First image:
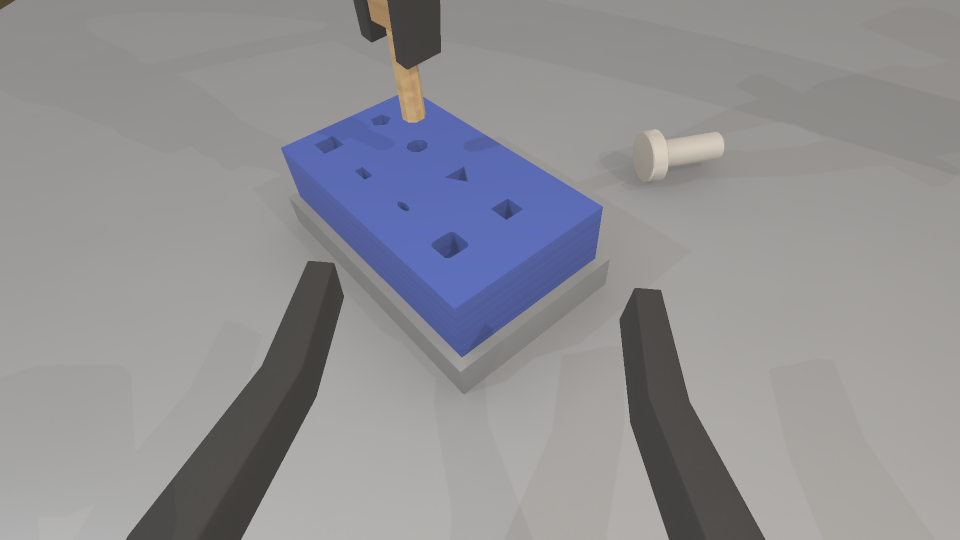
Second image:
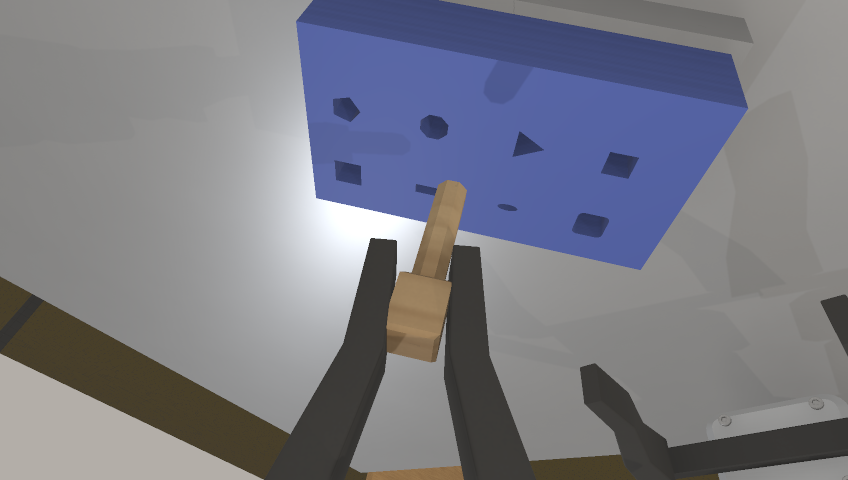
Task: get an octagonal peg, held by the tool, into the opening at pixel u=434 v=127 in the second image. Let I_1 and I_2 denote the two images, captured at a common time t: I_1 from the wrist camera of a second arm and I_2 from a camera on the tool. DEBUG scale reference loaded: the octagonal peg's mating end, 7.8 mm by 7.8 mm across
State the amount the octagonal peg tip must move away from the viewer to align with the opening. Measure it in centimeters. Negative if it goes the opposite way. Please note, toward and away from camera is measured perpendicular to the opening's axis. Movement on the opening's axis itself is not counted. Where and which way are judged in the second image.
-0.35
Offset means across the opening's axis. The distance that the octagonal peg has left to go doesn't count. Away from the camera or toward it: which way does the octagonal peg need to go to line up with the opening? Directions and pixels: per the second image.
toward
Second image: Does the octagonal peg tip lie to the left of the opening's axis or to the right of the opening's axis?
Right
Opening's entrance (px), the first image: (417, 145)
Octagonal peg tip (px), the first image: (414, 116)
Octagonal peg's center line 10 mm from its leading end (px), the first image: (409, 90)
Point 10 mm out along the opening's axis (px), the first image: (413, 123)
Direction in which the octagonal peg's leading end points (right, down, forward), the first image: [0.05, 0.67, 0.74]
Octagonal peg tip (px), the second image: (452, 191)
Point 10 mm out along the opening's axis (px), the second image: (426, 149)
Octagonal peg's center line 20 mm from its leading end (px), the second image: (437, 246)
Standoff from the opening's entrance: 1.92 cm
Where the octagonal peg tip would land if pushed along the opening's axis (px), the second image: (464, 146)
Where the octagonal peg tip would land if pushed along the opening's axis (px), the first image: (421, 161)
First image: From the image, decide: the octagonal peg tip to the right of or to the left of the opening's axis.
Right
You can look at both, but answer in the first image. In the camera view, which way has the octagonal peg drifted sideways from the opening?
To the right
